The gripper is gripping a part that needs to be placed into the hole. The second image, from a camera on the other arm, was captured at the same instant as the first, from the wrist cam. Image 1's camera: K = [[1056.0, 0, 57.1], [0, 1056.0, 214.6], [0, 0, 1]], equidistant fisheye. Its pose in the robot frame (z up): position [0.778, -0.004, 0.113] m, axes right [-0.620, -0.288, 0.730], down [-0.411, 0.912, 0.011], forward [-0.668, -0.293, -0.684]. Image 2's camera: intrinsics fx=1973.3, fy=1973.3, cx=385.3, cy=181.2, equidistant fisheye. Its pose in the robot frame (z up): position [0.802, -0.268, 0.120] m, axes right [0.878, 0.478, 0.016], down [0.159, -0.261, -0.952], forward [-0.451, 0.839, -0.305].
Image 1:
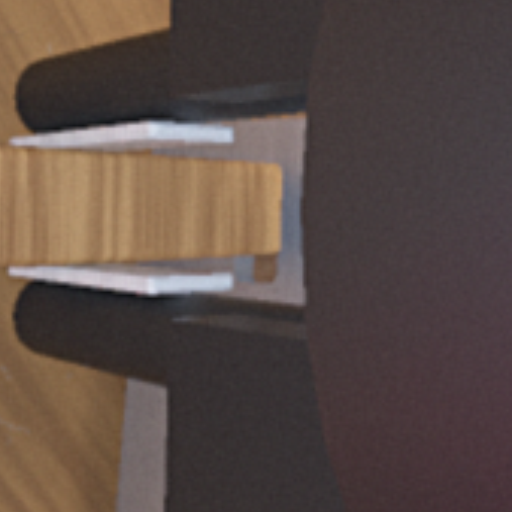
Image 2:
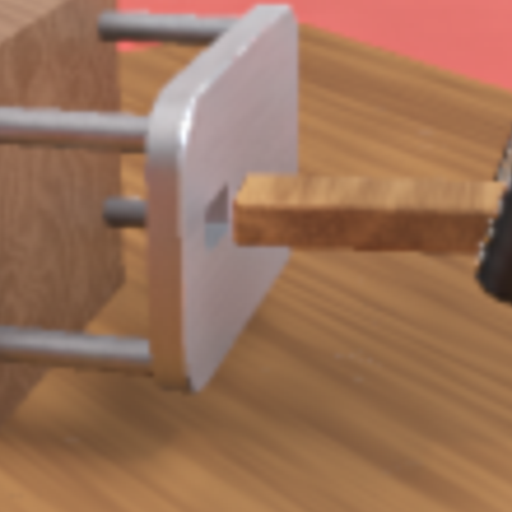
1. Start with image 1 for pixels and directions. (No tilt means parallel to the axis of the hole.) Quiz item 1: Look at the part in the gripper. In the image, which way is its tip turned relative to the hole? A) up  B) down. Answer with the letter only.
A
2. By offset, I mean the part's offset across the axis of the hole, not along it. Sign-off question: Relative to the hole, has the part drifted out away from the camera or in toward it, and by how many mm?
In toward the camera, 2 mm
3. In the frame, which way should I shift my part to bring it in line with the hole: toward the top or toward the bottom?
bottom
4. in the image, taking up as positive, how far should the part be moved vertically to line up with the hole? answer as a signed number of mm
-4 mm
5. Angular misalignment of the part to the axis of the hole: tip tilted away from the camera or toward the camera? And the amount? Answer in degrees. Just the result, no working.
away, 1 degree
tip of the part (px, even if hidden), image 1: (261, 208)
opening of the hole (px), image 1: (257, 238)
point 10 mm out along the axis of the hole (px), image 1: (218, 232)
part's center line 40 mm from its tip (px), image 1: (65, 207)
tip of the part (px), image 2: (239, 209)
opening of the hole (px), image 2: (217, 218)
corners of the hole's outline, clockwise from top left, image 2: (228, 180), (229, 228), (206, 258), (205, 208)
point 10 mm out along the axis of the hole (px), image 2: (288, 224)
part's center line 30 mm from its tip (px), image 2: (460, 216)
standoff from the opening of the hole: 4 mm
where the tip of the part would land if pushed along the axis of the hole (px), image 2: (210, 207)
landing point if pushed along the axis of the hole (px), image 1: (276, 211)
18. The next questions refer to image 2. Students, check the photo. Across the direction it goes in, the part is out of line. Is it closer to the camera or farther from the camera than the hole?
Closer
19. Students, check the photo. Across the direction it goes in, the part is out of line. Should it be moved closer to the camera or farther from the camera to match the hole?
Farther
